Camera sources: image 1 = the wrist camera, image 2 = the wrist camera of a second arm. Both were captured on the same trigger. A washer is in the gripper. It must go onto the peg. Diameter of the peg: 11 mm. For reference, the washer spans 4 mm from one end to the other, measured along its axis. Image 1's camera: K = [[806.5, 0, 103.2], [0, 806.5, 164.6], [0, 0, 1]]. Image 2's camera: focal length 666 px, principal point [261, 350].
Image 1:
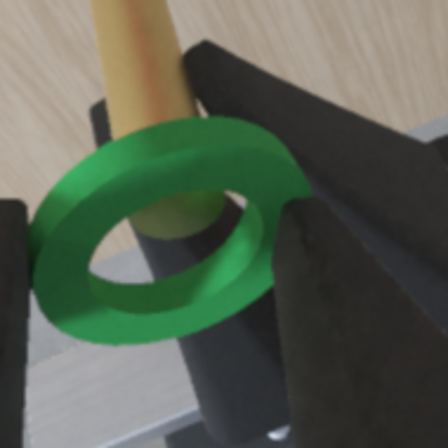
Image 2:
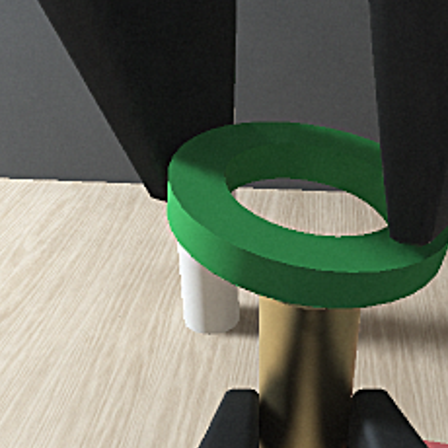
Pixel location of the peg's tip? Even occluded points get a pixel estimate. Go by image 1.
[175, 205]
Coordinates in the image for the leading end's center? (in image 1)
[163, 225]
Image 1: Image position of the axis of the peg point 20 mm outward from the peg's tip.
[213, 363]
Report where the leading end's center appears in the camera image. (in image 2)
[306, 222]
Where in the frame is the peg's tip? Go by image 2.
[311, 280]
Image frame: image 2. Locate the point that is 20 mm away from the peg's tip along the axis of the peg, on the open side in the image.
[321, 81]
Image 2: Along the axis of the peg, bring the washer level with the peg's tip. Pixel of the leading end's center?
[304, 264]
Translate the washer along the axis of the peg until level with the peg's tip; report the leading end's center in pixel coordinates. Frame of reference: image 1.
[155, 190]
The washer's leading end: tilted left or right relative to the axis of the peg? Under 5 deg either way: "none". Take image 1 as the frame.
left
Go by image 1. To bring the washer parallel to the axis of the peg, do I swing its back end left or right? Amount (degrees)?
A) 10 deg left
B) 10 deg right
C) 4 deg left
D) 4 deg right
A
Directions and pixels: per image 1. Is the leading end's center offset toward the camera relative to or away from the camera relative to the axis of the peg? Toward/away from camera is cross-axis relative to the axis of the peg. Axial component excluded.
toward
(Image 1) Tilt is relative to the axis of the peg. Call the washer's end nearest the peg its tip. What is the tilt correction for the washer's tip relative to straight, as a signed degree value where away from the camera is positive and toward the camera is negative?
+3°
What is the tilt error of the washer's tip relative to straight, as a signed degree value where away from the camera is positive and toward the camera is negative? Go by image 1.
-3°
